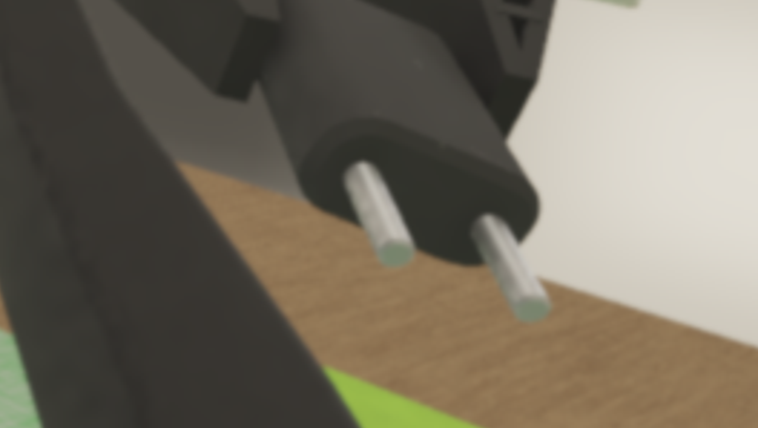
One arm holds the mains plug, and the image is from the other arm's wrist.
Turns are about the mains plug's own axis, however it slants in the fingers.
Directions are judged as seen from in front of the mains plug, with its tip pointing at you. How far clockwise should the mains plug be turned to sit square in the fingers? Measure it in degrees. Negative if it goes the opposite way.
-12
